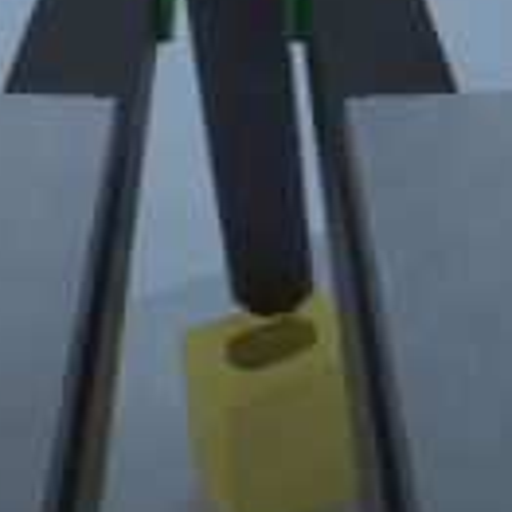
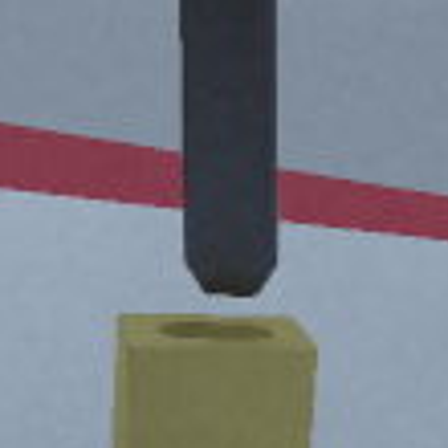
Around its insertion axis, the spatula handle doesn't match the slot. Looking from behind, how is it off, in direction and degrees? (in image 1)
Clockwise by 28°

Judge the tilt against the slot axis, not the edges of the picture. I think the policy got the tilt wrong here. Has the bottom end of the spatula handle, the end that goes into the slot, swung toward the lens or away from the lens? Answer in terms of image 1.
away

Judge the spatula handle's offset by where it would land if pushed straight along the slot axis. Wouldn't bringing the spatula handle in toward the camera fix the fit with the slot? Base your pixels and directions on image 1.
Yes

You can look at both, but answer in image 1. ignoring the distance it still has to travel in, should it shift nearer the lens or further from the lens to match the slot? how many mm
nearer the lens, 4 mm

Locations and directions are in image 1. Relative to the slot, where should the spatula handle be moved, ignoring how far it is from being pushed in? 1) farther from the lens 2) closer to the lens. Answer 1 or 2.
2

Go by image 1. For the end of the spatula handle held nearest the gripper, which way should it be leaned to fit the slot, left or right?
right

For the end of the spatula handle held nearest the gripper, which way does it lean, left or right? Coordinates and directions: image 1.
left

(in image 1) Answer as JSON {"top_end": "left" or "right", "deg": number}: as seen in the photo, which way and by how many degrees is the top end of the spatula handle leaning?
{"top_end": "left", "deg": 3}
